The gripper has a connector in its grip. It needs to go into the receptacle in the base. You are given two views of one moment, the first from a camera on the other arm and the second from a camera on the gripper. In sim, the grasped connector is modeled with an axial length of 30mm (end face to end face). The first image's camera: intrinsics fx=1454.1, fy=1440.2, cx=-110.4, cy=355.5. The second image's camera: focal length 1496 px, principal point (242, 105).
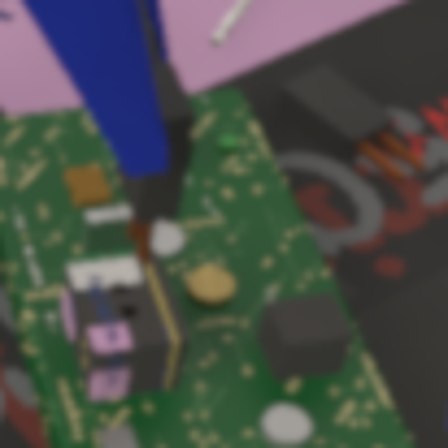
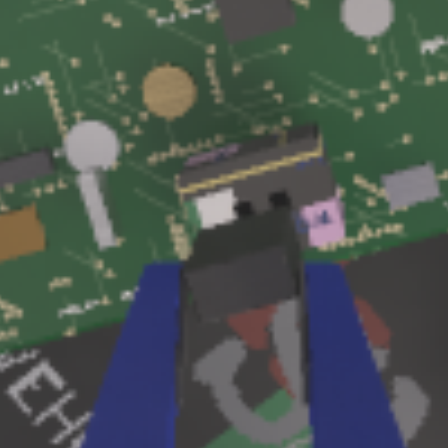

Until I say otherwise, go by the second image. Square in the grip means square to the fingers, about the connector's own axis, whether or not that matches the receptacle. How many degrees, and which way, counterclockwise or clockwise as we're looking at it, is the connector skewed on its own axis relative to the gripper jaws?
16.7 degrees counterclockwise
